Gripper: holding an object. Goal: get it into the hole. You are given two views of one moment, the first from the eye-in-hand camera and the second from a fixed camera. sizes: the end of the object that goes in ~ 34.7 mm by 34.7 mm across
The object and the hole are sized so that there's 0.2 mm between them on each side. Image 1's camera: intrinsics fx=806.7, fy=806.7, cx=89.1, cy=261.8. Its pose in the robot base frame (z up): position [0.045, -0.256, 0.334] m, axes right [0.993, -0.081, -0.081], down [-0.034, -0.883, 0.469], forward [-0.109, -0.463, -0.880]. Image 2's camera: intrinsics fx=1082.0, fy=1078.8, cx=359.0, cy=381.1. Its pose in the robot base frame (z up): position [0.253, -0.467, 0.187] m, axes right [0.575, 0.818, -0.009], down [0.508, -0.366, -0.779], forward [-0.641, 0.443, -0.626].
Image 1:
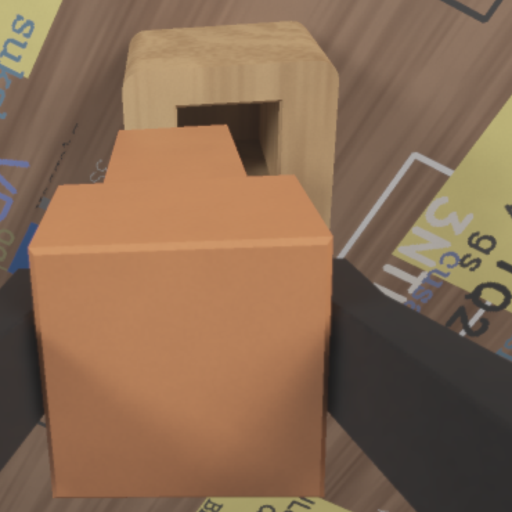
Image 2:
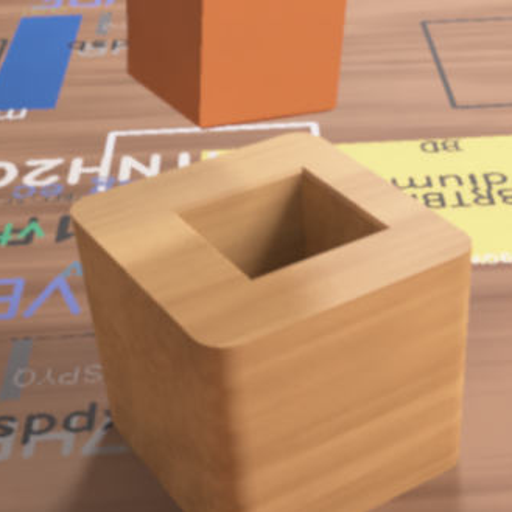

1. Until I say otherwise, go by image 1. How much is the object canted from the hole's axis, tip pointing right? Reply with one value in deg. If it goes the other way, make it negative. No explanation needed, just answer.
-1
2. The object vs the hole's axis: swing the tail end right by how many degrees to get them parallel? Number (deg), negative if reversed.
-1
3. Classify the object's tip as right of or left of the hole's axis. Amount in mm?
left, 19 mm
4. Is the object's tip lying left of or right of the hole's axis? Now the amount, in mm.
left, 19 mm
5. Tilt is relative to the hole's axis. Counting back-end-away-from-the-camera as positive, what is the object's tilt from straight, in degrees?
-8 degrees
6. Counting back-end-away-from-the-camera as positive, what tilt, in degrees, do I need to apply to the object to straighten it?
8 degrees
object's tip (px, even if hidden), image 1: (174, 179)
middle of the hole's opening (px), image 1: (227, 153)
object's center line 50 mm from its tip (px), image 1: (175, 223)
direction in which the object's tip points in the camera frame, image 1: [0.09, -0.34, 0.94]
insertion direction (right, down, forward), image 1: [0.08, -0.47, 0.88]
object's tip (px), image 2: (230, 95)
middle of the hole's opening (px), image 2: (278, 218)
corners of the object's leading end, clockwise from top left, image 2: (134, 79), (255, 65), (328, 111), (201, 130)
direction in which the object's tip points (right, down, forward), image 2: [-0.11, 0.82, 0.56]
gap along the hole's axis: 23 mm
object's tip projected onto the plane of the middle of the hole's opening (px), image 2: (238, 185)
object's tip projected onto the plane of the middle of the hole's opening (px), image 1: (173, 154)
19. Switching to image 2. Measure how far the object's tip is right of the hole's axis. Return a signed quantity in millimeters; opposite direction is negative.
-9
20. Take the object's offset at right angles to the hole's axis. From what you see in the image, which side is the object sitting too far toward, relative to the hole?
The left
